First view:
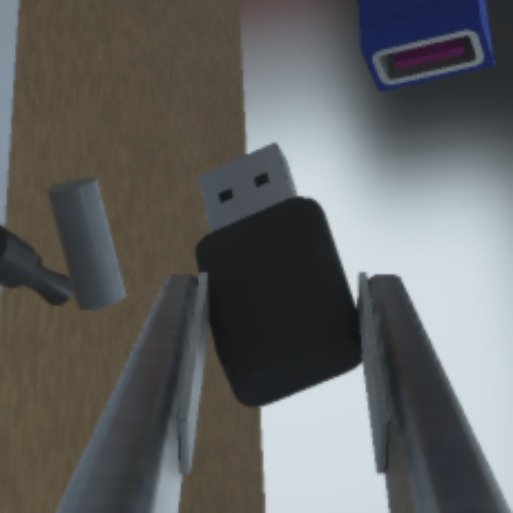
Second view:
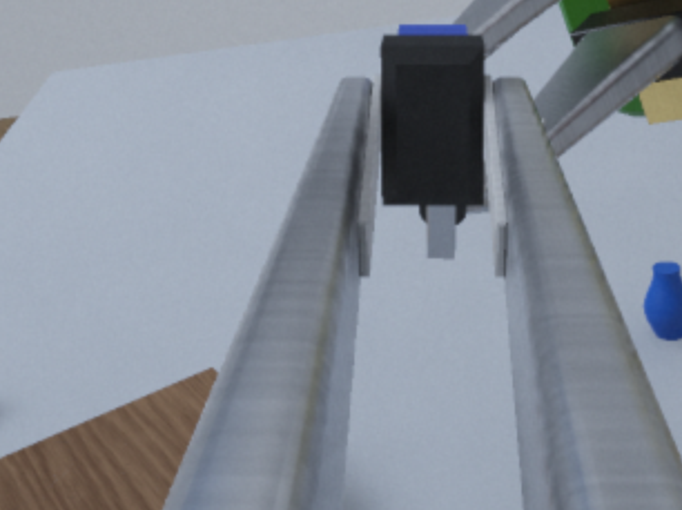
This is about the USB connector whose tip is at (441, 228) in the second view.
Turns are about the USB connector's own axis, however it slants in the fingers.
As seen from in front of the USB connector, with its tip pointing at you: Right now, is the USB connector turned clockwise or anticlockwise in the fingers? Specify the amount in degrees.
Clockwise, 22°
